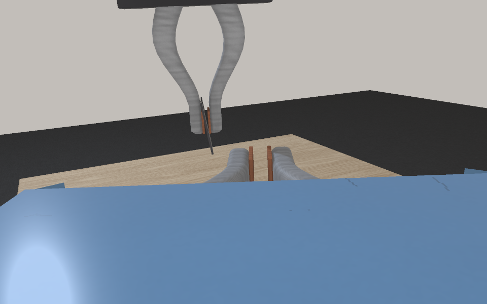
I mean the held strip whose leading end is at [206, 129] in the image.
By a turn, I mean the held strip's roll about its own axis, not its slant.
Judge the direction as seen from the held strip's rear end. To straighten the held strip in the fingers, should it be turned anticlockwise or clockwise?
anticlockwise

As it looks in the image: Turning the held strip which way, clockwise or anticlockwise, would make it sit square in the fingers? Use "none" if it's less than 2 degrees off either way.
clockwise

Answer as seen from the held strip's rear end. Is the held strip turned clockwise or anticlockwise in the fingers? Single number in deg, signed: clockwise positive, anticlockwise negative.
8.3

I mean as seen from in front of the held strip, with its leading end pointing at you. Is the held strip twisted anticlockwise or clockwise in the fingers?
anticlockwise
